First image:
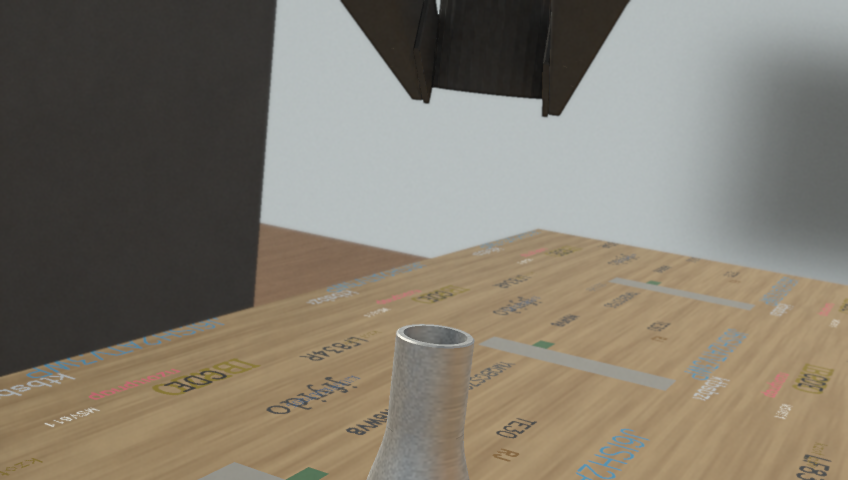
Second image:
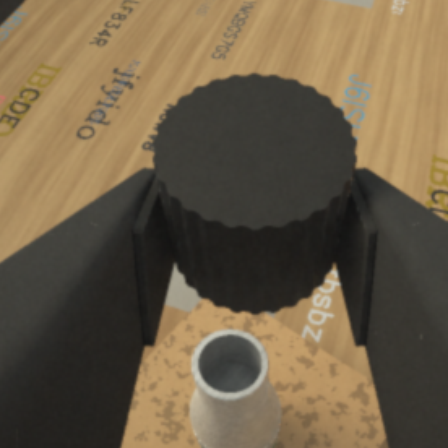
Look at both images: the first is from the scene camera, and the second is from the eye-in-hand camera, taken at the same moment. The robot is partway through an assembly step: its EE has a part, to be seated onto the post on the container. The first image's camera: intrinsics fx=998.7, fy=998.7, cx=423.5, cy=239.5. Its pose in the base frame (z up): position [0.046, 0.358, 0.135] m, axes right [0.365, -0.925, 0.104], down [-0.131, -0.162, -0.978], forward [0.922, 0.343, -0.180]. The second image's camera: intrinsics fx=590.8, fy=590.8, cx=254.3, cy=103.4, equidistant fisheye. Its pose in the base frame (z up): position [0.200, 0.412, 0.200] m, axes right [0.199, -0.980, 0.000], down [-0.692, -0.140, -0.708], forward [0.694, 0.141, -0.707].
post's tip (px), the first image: (435, 334)
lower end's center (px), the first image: (488, 93)
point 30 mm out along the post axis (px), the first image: (450, 197)
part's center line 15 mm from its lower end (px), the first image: (496, 18)
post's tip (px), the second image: (230, 363)
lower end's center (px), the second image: (254, 239)
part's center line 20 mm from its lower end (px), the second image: (254, 147)
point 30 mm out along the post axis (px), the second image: (223, 305)
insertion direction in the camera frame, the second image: [0.00, 0.71, 0.71]
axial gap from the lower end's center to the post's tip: 52.3 mm
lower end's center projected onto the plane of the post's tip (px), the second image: (254, 365)
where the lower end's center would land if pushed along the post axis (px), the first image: (459, 338)
